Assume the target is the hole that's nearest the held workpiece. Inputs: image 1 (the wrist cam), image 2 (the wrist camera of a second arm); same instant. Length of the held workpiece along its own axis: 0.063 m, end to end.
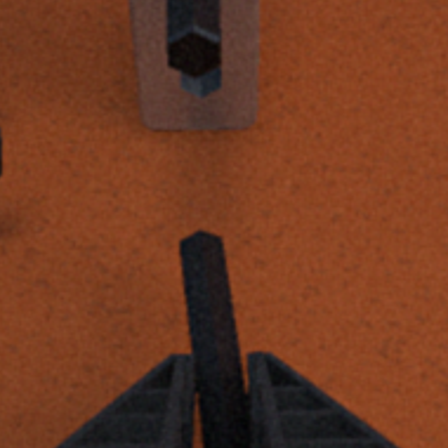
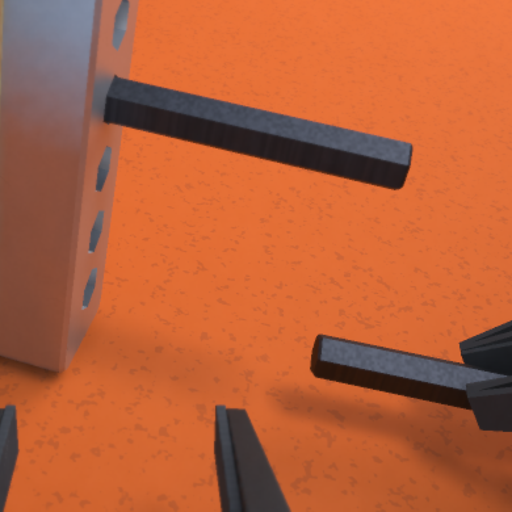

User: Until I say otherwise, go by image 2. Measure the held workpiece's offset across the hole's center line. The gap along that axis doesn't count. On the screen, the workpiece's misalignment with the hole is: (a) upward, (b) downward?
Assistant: (b) downward

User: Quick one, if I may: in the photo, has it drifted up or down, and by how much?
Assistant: Down, 1 mm

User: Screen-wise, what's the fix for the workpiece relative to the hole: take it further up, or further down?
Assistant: Take it further up on the screen.

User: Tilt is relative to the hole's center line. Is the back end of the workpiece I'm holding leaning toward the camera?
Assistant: No.

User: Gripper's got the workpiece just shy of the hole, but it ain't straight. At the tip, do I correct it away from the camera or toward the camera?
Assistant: Away

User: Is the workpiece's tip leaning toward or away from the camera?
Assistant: It's leaning toward the camera.

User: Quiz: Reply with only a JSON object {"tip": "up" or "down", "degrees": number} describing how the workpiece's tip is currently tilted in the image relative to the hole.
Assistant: {"tip": "down", "degrees": 3}
